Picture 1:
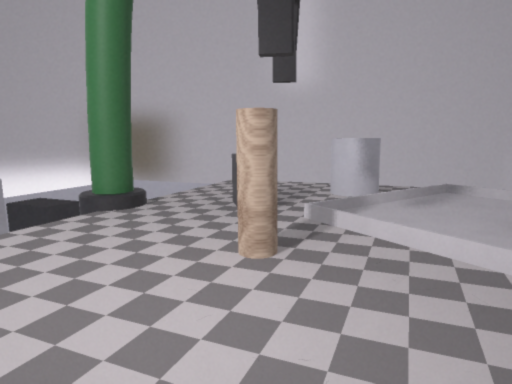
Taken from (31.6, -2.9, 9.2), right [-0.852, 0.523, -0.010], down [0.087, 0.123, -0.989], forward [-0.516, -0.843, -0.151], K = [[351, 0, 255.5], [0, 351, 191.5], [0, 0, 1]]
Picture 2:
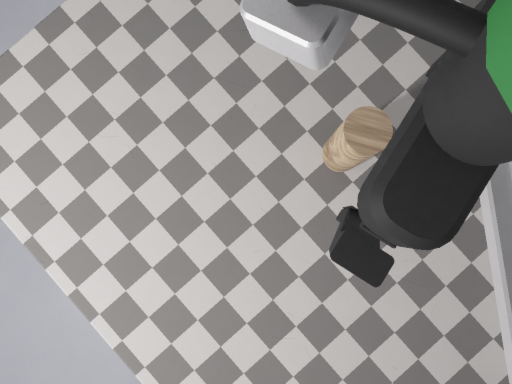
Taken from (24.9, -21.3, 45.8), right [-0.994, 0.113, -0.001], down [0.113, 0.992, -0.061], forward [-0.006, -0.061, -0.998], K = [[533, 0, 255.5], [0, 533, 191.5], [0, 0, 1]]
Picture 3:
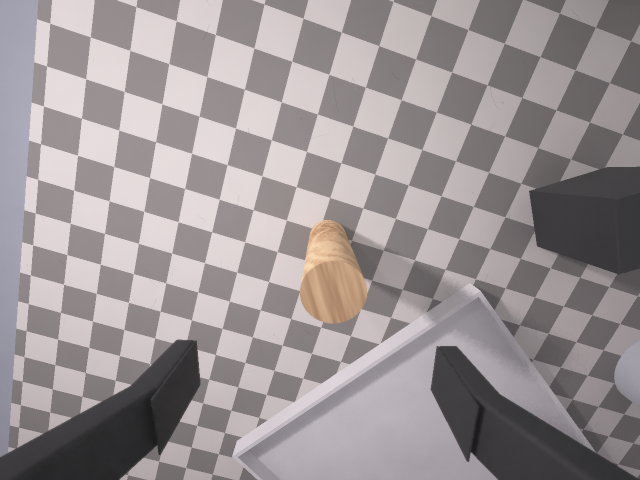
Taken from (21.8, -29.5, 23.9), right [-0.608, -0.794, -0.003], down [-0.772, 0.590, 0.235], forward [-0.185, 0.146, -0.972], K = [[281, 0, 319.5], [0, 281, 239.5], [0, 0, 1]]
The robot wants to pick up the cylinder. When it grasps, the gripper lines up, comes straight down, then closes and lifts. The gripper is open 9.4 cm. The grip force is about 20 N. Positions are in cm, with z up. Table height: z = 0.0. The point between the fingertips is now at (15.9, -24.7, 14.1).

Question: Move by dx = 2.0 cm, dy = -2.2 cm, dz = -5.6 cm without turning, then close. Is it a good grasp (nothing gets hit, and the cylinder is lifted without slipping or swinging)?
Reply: Yes
